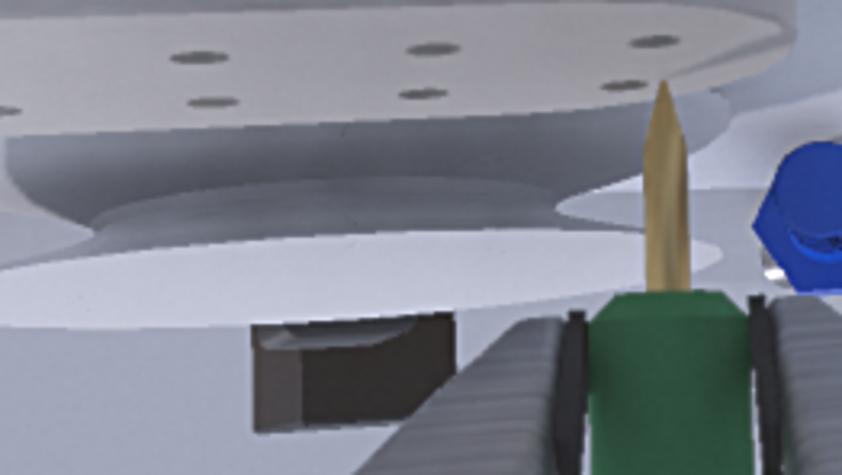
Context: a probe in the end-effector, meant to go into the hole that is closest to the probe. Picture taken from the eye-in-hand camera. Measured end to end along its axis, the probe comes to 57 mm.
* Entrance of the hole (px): [623, 85]
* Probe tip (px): [663, 81]
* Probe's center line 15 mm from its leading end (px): [668, 279]
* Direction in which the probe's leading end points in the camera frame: [-0.04, -0.97, 0.24]
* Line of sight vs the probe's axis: 81 degrees
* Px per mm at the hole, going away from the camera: 2.5
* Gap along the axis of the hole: 0.2 mm
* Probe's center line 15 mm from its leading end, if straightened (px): [677, 277]
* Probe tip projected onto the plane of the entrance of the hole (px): [663, 79]
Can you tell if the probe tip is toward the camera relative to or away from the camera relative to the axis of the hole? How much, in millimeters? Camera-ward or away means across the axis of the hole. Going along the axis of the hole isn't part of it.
1.6 mm toward
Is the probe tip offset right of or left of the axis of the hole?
Right
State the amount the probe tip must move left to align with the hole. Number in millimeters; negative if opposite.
3.1
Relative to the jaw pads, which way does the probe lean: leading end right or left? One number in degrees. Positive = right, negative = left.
3
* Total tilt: 3 degrees
